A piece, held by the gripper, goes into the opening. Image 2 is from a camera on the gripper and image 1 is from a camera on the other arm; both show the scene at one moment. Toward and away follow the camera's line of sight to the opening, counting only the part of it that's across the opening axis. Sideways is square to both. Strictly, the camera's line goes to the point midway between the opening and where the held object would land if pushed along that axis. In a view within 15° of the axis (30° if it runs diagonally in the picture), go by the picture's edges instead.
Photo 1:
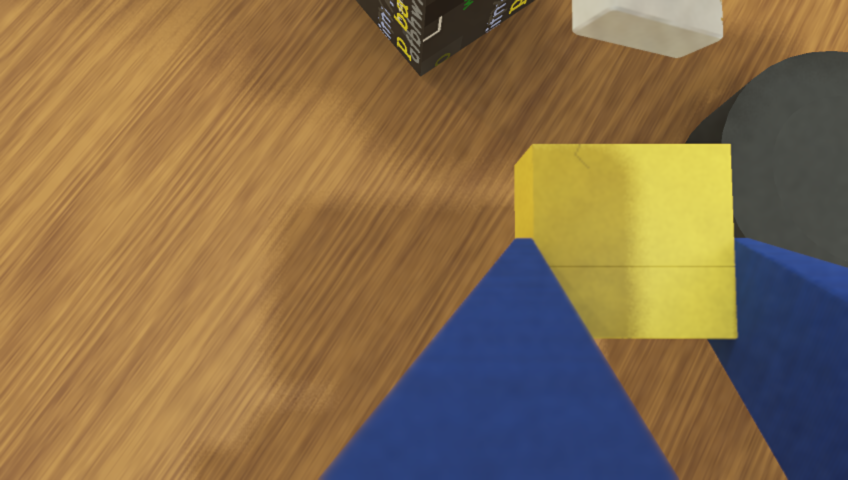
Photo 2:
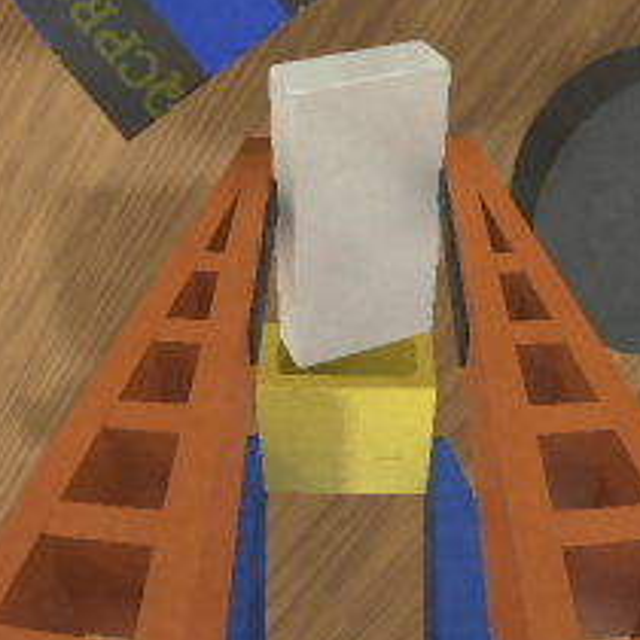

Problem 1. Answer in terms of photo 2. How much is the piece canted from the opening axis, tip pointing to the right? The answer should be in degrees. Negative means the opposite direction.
0.0
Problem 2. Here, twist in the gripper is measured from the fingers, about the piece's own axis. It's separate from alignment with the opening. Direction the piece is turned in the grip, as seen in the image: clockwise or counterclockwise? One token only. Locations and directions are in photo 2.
counterclockwise
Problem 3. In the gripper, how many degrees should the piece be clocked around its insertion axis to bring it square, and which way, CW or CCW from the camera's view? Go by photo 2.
24.6° CW
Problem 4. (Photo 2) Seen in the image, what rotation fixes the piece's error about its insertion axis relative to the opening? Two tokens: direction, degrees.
clockwise 24.6
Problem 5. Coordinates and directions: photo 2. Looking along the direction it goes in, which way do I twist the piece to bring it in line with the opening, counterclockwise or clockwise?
Twist it 24.6° clockwise.
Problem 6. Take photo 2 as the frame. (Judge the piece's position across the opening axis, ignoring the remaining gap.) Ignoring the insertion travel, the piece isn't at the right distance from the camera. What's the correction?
Move it farther from the camera.
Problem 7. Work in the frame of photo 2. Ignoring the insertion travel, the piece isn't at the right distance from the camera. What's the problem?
It's too close to the camera.
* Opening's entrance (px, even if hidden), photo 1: (612, 155)
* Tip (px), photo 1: (648, 36)
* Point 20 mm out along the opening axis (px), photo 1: (609, 14)
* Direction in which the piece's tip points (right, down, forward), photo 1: [0.00, 1.00, -0.06]
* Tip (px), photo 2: (356, 333)
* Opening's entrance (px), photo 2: (346, 355)
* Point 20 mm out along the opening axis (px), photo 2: (346, 243)
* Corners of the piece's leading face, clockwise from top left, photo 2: (278, 335), (409, 298), (434, 330), (298, 370)
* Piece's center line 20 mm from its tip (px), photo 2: (358, 202)
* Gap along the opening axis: 13 mm
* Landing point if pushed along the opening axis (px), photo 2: (355, 401)
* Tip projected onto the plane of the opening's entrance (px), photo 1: (651, 138)
